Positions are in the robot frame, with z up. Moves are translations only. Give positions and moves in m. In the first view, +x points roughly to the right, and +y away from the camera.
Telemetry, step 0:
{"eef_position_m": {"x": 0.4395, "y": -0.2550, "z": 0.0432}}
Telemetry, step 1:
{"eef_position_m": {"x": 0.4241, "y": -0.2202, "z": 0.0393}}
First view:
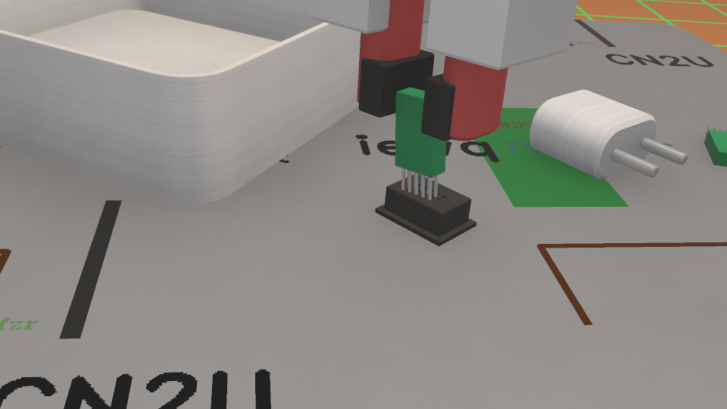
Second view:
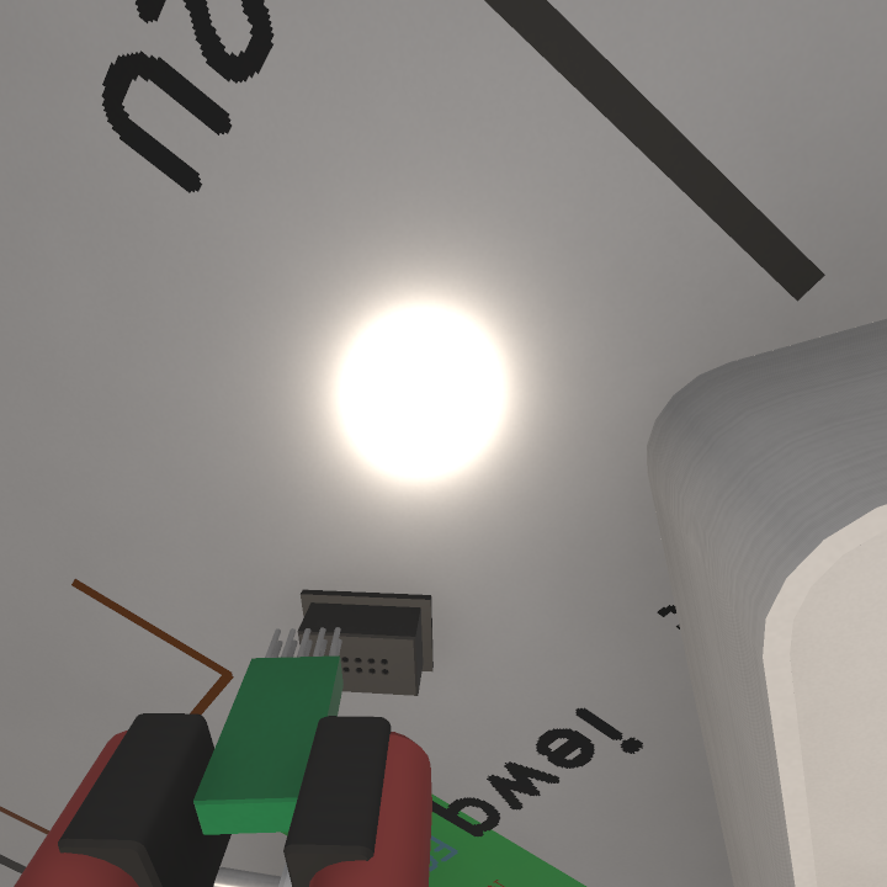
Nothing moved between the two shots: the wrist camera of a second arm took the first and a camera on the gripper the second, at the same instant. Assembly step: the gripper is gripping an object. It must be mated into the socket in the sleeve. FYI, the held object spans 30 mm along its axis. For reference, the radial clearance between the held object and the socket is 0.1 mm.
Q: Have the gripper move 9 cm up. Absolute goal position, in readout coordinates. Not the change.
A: {"x": 0.4241, "y": -0.2202, "z": 0.1293}
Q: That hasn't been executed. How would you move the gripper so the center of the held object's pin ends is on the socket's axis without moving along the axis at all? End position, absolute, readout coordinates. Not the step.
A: {"x": 0.4275, "y": -0.2062, "z": 0.0393}
